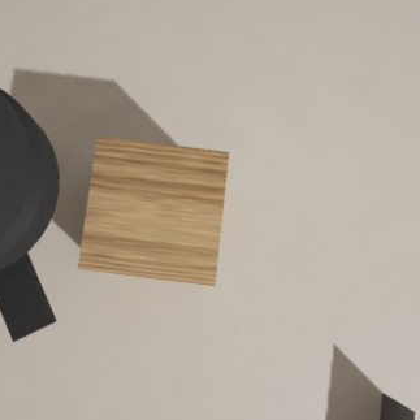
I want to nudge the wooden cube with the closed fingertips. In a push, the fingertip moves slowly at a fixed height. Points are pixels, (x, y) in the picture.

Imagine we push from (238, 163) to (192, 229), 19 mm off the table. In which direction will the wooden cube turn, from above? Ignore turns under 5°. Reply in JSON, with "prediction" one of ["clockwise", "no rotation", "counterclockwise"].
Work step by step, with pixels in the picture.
In the picture, it goes mostly down.
The center of mass is at (155, 216).
The push's line passes right of the center of mass.
Pushing down, right of the center of mass, turns it clockwise.
Answer: {"prediction": "clockwise"}
